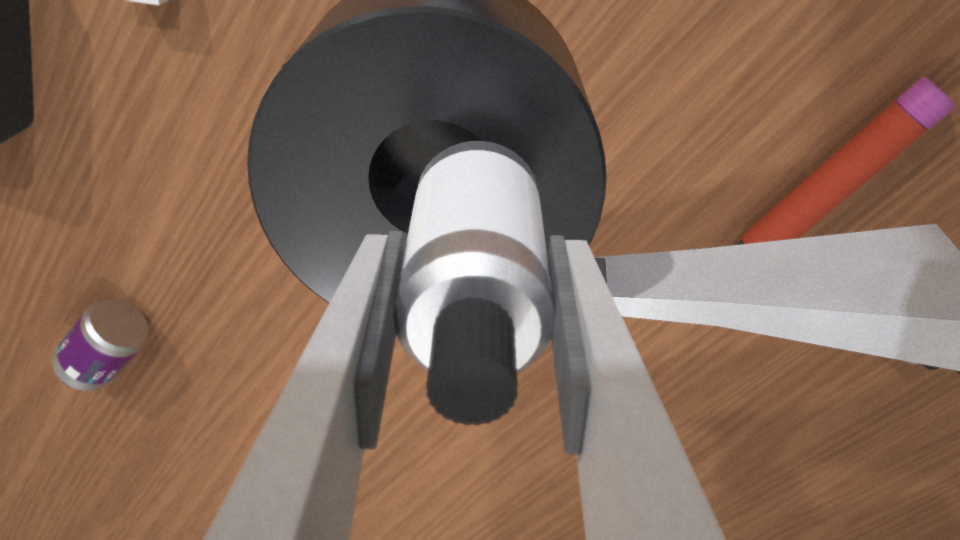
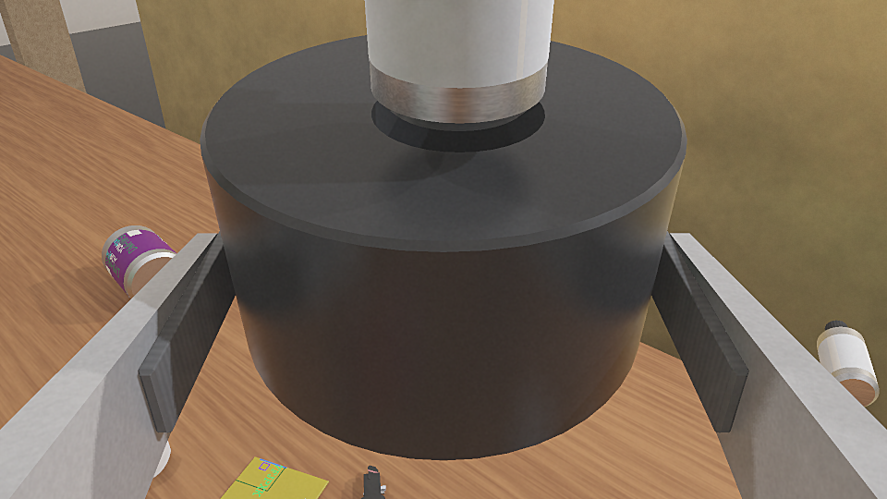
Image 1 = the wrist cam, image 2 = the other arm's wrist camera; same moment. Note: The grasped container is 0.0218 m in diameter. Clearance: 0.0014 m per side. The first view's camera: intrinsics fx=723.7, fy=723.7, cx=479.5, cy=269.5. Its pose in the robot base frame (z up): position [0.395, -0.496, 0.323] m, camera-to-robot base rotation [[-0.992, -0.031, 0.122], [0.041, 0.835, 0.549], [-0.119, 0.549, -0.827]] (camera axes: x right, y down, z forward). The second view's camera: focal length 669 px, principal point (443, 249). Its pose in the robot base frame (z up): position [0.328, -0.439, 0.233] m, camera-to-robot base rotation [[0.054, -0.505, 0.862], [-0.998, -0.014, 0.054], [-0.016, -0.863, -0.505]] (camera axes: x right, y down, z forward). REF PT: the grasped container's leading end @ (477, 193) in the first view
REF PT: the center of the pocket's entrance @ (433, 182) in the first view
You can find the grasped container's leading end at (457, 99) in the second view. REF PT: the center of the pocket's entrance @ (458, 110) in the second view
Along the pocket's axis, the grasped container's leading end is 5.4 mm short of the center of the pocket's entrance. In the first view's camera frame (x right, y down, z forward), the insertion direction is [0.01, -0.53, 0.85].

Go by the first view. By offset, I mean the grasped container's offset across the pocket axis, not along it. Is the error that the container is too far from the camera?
No
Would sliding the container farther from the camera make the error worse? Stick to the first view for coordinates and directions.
No
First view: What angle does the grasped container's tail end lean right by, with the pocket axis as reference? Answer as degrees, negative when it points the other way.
0
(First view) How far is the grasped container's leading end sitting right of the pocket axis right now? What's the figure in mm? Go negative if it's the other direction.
8
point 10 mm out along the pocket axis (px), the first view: (430, 207)
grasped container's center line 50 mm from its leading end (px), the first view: (472, 372)
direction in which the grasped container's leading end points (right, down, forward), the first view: [0.01, -0.53, 0.85]
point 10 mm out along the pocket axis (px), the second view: (459, 41)
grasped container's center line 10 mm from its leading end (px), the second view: (458, 20)
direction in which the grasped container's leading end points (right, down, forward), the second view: [0.00, 0.80, 0.60]
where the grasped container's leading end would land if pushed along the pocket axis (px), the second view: (457, 137)
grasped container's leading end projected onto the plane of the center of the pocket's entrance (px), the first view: (478, 180)
